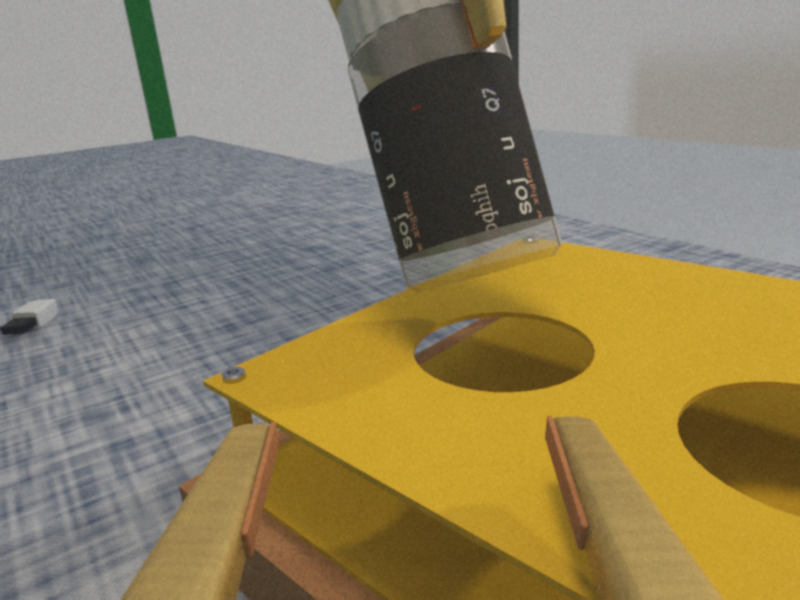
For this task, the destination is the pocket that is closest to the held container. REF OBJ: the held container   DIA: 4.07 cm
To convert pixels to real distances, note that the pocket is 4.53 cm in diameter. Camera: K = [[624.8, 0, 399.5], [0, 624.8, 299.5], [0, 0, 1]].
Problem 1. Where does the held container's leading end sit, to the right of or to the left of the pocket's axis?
left
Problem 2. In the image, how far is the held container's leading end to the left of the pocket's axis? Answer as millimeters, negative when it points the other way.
4
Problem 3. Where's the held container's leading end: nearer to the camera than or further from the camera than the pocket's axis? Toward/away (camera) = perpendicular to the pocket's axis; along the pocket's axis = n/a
further
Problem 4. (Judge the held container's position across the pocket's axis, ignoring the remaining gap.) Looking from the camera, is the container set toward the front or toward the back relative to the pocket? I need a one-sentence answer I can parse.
It is set toward the back.
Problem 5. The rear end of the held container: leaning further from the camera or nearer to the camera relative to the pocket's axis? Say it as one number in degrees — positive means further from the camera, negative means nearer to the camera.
20
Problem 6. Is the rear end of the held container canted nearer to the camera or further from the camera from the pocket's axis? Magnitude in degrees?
further, 20°
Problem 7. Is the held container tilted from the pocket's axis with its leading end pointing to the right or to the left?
right
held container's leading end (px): (485, 274)
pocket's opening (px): (501, 347)
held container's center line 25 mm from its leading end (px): (459, 180)
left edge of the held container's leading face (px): (416, 293)
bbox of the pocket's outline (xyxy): [413, 312, 594, 392]
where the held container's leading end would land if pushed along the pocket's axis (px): (486, 335)
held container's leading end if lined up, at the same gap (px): (501, 283)
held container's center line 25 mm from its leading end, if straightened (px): (482, 176)
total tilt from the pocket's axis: 24°
